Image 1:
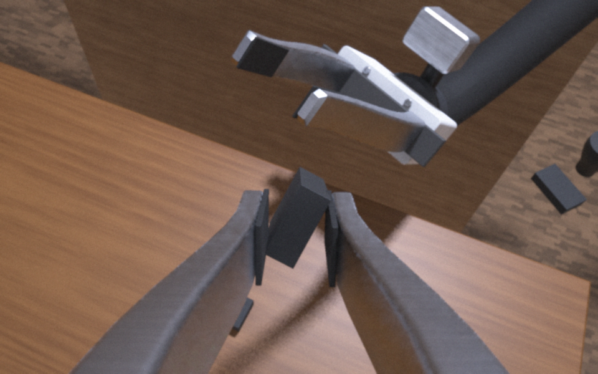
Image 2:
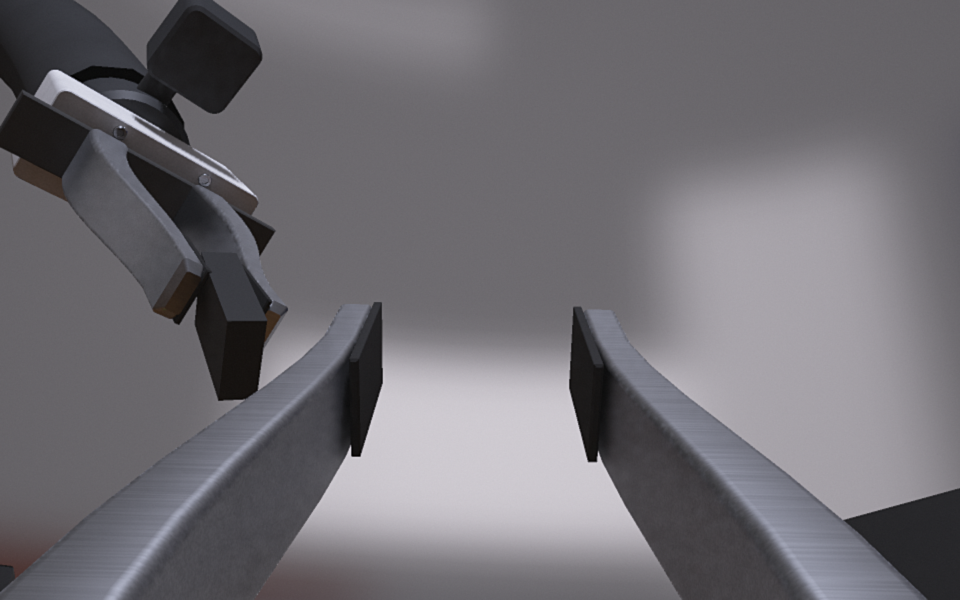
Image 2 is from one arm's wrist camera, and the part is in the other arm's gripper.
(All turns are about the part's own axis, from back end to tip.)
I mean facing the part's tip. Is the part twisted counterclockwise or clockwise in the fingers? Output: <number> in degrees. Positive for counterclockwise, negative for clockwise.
27

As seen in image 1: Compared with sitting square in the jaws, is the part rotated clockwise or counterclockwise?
clockwise
